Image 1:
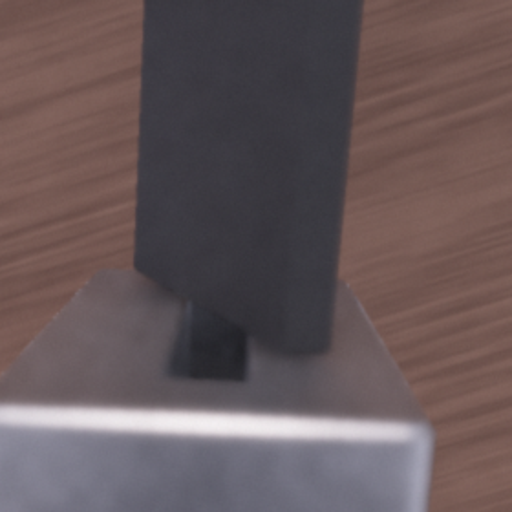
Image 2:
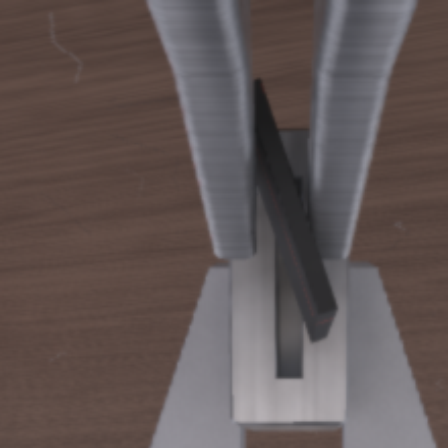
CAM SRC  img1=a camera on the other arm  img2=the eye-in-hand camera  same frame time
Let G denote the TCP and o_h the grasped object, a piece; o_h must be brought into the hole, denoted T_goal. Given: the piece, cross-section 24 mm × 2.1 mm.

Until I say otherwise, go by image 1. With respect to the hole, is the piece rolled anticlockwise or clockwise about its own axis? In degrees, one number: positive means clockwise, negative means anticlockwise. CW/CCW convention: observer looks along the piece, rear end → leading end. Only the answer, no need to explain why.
-19
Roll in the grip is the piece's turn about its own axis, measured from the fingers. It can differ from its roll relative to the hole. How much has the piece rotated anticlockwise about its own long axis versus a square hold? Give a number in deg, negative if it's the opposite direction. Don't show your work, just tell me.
+19
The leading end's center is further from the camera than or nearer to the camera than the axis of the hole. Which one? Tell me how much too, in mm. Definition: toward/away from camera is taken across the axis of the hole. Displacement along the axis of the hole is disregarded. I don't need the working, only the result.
further, 3.4 mm
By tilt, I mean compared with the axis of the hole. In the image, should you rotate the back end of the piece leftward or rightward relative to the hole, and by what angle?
Leftward, 2°
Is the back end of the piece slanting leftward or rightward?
It slants rightward.
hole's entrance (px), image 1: (215, 323)
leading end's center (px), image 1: (214, 306)
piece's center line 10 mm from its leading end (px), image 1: (228, 89)
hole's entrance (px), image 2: (289, 278)
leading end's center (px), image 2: (288, 251)
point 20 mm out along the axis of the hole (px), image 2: (285, 252)
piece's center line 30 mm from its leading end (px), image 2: (289, 201)
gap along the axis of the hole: 0.3 mm
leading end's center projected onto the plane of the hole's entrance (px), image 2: (288, 251)
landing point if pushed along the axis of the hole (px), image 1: (214, 312)
